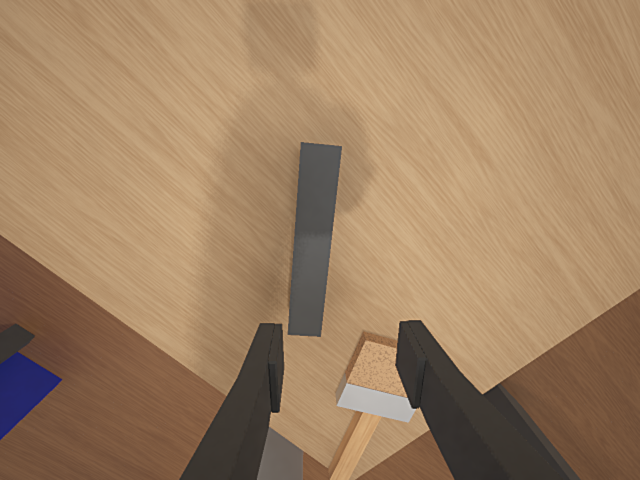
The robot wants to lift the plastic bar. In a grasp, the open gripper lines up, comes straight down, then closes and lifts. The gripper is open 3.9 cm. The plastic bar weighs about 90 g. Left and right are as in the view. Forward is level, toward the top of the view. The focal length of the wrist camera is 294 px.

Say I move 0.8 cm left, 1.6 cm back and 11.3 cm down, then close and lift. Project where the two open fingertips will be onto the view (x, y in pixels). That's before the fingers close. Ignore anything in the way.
(285, 262) and (339, 261)

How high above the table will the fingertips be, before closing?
1.4 cm

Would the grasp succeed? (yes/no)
yes

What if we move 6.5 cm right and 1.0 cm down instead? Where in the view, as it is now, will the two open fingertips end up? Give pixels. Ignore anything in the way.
(457, 324) and (556, 322)
